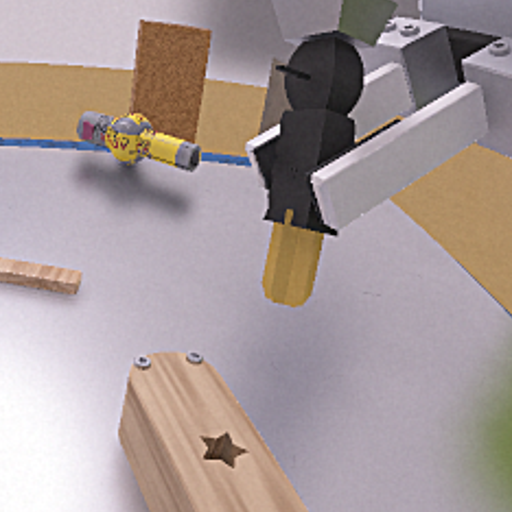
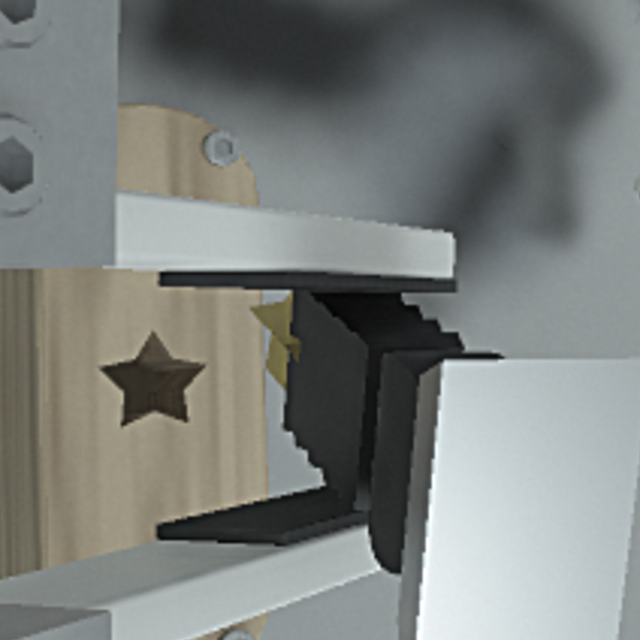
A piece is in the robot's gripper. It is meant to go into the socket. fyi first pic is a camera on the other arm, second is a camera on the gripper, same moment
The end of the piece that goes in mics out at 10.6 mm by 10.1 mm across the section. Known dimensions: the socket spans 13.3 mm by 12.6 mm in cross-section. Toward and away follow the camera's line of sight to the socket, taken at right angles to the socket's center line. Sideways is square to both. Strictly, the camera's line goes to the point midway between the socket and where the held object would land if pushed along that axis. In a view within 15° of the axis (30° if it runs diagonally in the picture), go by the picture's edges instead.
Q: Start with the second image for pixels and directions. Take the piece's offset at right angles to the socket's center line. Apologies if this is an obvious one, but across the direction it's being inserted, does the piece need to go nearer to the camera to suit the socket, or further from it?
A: nearer

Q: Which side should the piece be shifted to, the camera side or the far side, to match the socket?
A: The camera side, 0.7 mm.

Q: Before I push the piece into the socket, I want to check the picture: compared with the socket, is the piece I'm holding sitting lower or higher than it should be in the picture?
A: higher

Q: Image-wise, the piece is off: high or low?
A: High

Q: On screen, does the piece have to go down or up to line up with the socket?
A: Down

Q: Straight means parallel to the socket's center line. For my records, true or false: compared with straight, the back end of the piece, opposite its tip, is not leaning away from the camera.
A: True

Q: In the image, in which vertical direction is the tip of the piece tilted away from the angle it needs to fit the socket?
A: Up

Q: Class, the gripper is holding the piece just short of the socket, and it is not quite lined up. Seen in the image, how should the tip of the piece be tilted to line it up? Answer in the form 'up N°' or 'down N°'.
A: down 16°
